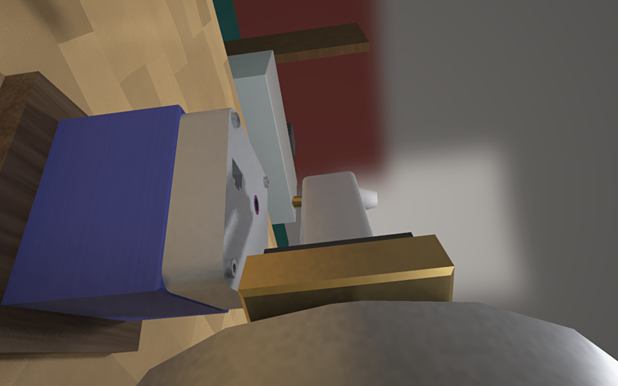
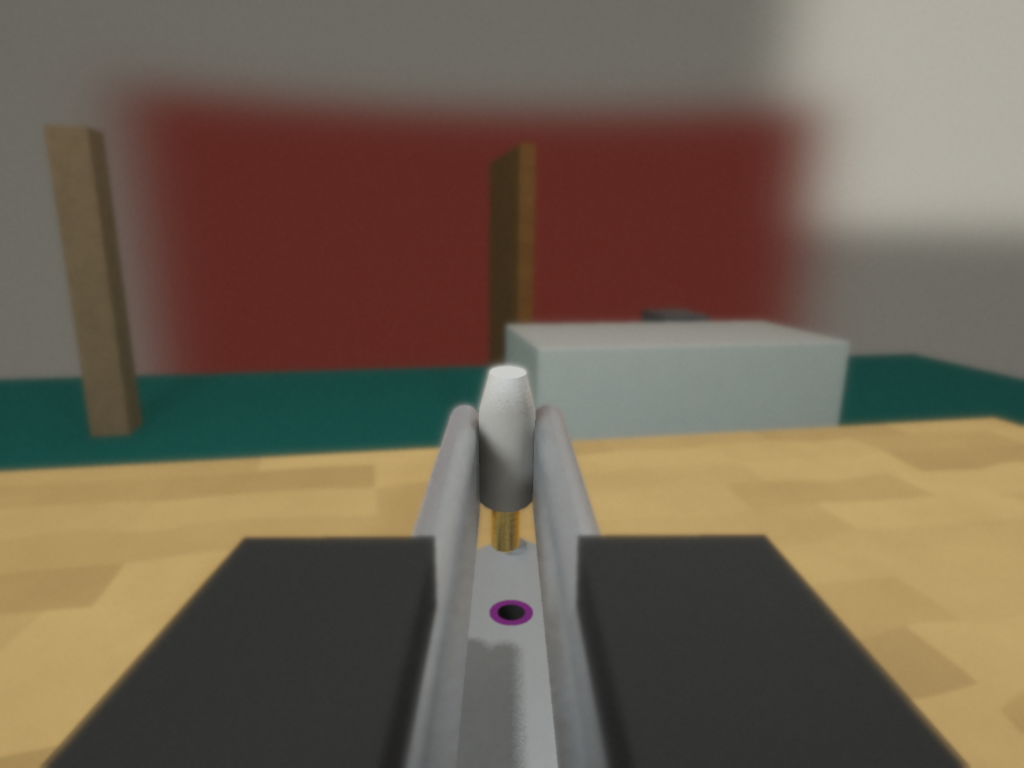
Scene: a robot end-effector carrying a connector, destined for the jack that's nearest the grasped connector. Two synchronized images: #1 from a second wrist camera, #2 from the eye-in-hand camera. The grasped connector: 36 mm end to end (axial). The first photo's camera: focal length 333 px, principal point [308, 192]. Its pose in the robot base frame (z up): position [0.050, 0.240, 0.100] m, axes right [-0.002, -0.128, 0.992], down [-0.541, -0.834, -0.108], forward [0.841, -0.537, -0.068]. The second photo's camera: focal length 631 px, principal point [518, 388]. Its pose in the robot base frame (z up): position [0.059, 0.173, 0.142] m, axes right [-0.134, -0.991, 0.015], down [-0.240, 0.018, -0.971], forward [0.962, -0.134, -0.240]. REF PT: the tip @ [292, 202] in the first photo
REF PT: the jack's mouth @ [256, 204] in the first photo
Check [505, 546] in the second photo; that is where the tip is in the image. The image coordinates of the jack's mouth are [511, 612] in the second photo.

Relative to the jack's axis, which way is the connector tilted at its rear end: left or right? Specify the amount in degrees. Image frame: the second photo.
0 degrees
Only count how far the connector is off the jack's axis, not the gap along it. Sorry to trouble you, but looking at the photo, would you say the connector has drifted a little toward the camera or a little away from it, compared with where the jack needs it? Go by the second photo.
toward
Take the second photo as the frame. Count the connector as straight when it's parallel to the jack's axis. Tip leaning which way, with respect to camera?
Away from the camera.
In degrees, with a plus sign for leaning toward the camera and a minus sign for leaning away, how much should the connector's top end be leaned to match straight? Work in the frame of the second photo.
-8°
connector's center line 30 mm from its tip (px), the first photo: [362, 199]
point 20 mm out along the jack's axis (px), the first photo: [300, 200]
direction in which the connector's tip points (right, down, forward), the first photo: [-0.98, 0.05, 0.18]
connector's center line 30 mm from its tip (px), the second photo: [507, 404]
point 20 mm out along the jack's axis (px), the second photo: [512, 523]
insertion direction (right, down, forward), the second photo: [-0.02, 0.97, 0.24]
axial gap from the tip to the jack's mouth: 17.0 mm
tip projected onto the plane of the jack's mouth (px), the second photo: [504, 624]
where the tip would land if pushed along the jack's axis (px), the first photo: [254, 206]
